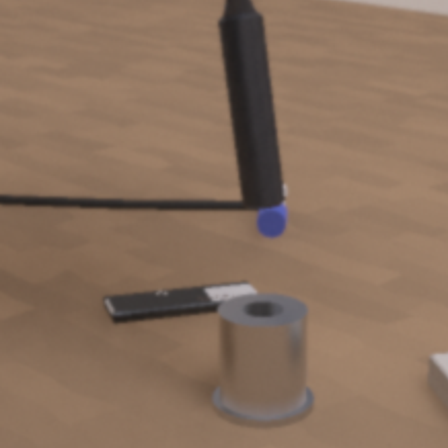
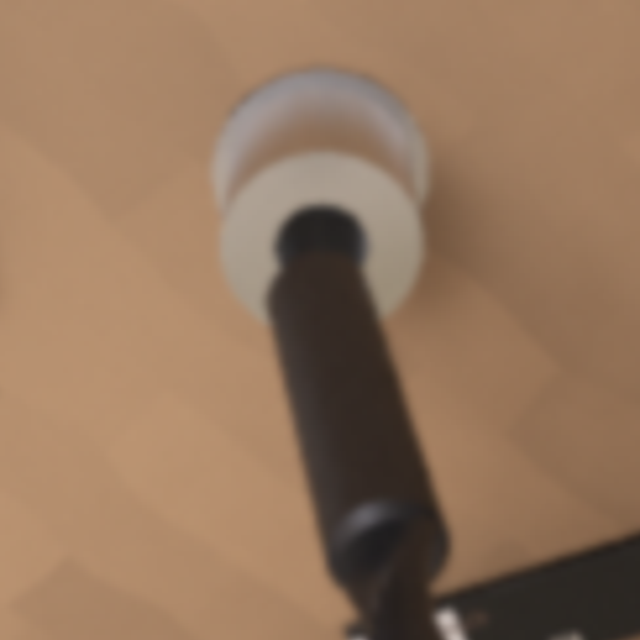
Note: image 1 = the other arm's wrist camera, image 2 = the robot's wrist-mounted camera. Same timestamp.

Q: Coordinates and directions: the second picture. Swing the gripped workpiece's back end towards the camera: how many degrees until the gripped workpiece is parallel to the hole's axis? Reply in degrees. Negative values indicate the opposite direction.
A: 7

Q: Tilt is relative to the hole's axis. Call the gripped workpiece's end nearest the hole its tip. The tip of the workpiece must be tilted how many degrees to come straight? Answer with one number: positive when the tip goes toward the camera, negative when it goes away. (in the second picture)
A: -7°

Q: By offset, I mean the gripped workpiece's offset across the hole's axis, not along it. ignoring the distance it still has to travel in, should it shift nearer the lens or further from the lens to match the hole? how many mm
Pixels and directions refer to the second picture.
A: further from the lens, 6.9 mm

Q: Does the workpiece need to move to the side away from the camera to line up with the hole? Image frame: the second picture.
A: Yes

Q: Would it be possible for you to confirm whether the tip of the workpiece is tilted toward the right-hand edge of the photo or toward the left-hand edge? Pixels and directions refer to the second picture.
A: It is tilted toward the left-hand edge.
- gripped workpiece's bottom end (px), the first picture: (264, 206)
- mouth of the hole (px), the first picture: (263, 309)
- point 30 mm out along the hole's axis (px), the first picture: (263, 192)
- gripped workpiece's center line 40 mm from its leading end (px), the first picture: (241, 26)
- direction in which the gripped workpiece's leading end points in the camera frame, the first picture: [0.11, 0.92, 0.37]
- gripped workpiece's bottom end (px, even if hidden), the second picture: (316, 292)
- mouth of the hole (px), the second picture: (321, 247)
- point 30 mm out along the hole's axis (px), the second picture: (323, 362)
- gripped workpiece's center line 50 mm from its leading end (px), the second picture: (407, 619)
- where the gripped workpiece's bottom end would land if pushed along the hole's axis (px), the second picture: (316, 189)
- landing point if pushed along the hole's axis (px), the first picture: (264, 319)
